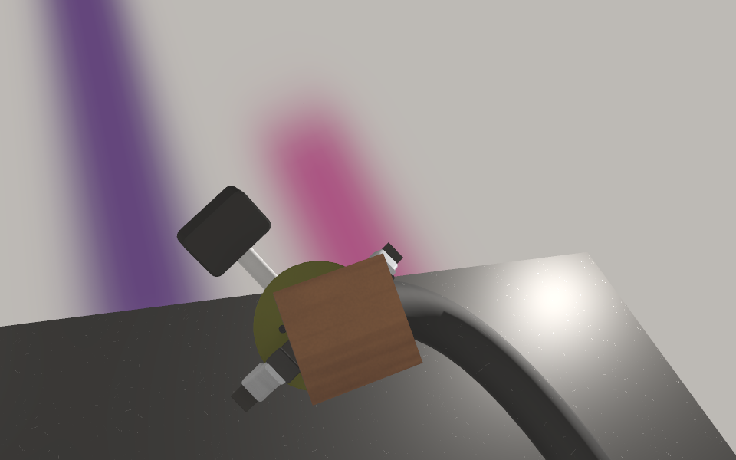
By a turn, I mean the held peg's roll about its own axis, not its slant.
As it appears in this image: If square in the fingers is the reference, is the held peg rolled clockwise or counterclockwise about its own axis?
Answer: clockwise
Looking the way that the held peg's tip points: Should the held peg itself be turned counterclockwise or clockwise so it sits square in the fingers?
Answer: clockwise
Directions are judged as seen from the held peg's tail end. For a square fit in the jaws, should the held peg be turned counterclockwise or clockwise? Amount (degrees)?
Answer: clockwise, 24.2°
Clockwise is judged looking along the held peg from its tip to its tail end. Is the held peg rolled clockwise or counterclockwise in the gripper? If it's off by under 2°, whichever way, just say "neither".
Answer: clockwise
